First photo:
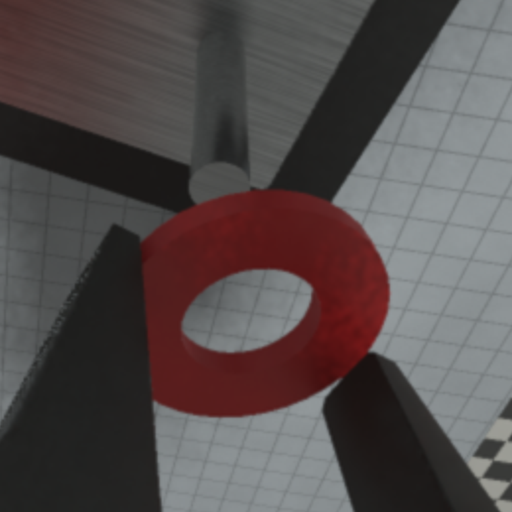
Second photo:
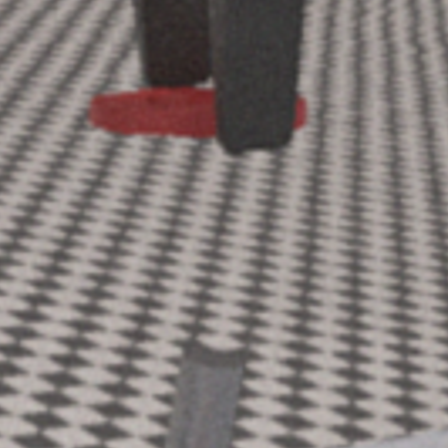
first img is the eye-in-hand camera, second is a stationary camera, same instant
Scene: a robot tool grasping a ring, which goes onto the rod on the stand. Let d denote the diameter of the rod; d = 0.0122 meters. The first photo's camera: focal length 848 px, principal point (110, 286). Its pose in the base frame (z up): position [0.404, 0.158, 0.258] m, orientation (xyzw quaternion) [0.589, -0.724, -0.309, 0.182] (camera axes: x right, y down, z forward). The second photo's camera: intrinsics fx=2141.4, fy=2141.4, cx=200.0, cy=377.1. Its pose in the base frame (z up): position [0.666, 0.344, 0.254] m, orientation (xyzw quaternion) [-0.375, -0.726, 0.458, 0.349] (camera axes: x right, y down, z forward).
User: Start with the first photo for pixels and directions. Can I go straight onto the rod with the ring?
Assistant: No. Swing the ring's rear end 11 degrees left, pivoting on its leading end. Move the ring 4.0 mm left and 12.4 mm farther from the camera. Then guide it straight on.
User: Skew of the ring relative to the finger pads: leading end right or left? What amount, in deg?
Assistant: Left, 9 degrees
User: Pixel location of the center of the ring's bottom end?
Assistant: (244, 302)
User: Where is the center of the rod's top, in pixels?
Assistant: (219, 188)
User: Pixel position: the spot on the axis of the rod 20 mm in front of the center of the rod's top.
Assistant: (219, 251)
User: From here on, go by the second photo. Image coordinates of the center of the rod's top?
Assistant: (212, 357)
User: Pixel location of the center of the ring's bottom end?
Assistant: (198, 124)
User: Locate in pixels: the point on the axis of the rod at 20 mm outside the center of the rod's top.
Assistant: (229, 261)
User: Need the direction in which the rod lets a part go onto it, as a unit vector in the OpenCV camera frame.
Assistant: [-0.16, 0.93, 0.34]
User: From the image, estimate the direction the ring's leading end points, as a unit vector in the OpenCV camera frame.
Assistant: [0.00, 0.97, 0.23]
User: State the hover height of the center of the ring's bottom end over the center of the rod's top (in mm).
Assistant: 47.4 mm
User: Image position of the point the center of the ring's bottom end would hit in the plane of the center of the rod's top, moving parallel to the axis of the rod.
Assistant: (158, 362)
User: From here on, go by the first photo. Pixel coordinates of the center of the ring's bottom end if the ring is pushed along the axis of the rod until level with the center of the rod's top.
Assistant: (240, 133)
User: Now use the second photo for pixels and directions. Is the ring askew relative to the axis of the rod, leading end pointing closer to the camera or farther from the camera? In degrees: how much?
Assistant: Closer, 6 degrees
